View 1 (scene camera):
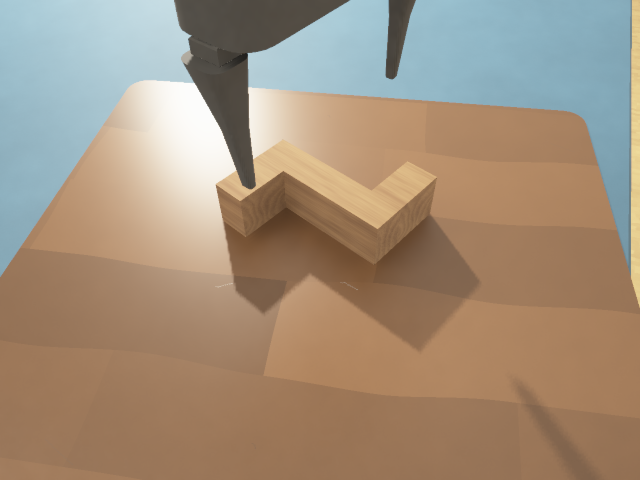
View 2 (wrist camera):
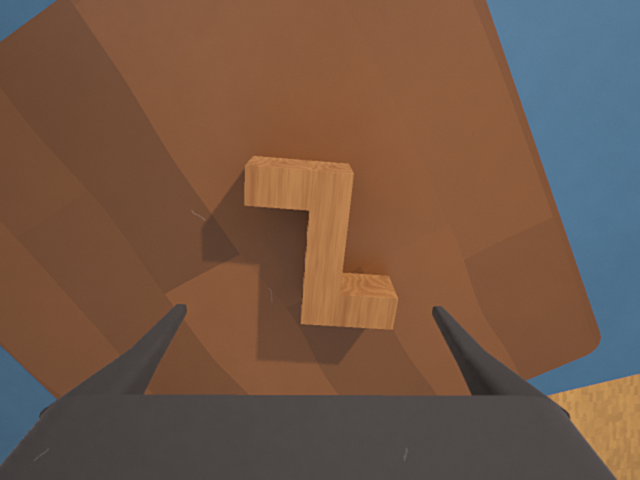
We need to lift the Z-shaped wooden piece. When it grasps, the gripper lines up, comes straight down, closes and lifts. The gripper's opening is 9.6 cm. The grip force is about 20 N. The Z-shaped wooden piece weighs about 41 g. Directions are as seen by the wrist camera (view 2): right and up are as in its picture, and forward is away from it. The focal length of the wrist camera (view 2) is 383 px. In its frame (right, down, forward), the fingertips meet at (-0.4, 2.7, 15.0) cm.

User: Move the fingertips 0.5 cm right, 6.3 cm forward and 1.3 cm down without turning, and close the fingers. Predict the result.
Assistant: It slips out as the fingers close.

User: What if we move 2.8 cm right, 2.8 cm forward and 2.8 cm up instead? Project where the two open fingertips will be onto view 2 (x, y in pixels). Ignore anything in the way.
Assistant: (268, 237) and (473, 240)

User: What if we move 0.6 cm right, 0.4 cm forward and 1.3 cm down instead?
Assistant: (206, 338) and (445, 340)
